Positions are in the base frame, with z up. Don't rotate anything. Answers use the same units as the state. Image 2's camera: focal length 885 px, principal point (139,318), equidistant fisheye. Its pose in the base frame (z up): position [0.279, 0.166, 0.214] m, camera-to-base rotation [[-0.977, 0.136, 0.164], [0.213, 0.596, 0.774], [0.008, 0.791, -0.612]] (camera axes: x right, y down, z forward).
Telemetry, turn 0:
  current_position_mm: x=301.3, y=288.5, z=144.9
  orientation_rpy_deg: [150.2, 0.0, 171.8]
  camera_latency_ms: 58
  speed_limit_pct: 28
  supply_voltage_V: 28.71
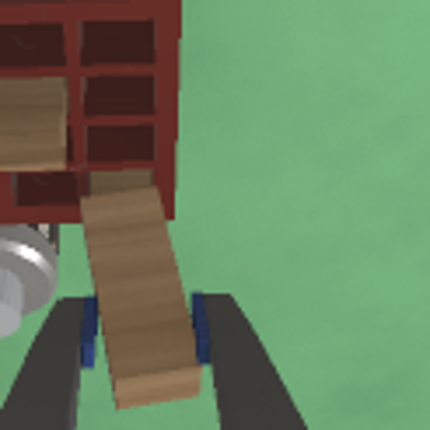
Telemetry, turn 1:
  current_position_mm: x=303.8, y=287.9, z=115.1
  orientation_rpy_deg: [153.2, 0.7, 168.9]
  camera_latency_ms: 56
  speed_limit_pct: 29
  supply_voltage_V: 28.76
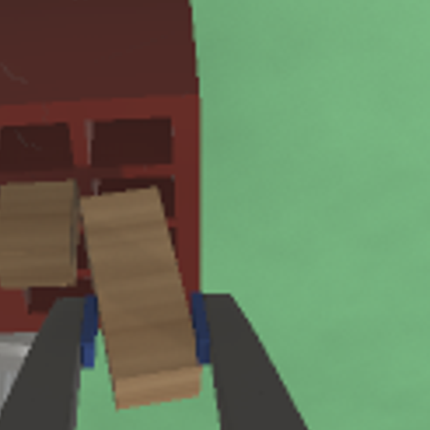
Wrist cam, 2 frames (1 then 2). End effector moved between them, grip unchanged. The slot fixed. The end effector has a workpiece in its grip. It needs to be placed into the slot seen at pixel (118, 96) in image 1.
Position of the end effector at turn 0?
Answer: x=301.3, y=288.5, z=144.9
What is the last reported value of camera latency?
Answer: 56 ms
